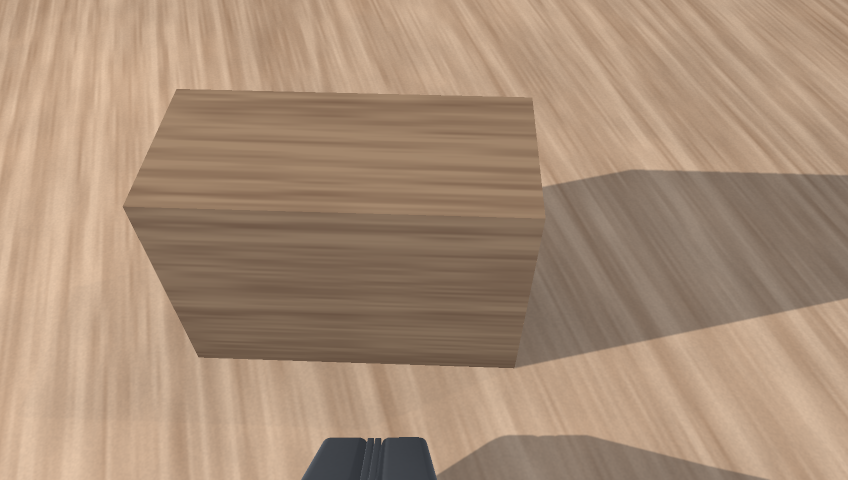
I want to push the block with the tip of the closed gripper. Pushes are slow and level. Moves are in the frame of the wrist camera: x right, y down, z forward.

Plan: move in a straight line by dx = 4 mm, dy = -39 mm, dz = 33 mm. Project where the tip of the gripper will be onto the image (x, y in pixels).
[400, 277]

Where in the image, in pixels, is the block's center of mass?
[354, 236]

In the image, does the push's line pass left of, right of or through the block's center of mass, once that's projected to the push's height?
Right of it

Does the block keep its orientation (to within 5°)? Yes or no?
No

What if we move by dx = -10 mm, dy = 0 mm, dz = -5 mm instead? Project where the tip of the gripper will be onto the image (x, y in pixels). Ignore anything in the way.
[322, 475]

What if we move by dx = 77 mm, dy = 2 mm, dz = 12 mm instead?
[715, 460]

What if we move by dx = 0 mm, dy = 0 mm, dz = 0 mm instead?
[374, 469]

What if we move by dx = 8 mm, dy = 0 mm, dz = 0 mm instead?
[410, 468]
